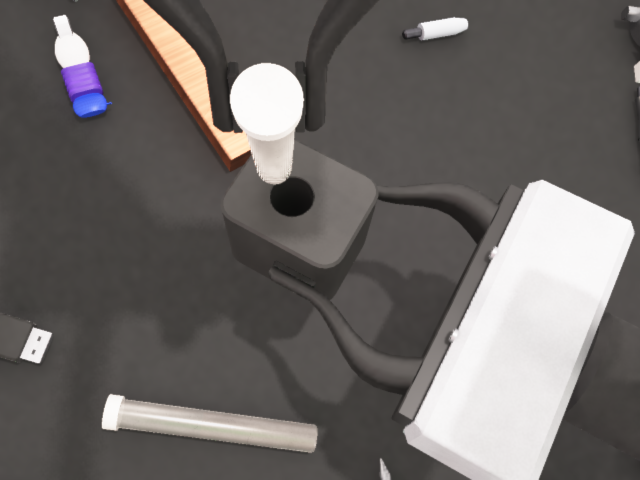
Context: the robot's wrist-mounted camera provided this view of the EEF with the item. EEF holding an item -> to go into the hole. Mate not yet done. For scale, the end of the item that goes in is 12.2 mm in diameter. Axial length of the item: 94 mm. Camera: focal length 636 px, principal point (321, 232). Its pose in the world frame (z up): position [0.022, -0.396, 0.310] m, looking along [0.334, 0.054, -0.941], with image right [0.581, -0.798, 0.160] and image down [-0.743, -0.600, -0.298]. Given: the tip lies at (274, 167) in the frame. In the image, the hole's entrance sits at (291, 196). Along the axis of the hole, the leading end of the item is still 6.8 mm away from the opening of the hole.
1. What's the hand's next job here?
Tilt the item's back end 20° to the far side, pivoting on its tip. Shift the item 5.9 mm right and 8.1 mm to the near side. Then guide it straight in.
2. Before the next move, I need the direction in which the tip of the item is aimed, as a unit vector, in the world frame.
[0.27, 0.07, -0.96]
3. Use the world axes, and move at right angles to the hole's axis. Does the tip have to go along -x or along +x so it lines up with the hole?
-x
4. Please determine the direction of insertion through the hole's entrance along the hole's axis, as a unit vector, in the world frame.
[0.00, -0.14, -0.99]
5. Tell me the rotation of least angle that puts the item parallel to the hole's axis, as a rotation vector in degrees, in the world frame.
[-12, 15, -2]
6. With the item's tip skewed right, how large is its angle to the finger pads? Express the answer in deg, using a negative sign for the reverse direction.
0
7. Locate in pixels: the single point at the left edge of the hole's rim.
(270, 196)
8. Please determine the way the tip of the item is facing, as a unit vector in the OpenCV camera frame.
[-0.06, 0.04, 1.00]
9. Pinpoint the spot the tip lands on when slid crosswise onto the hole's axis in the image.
(291, 187)
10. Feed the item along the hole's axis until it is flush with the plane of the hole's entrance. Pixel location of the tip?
(274, 176)
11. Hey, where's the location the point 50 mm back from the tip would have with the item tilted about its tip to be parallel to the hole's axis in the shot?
(269, 81)
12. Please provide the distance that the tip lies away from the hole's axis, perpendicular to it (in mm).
10.0 mm
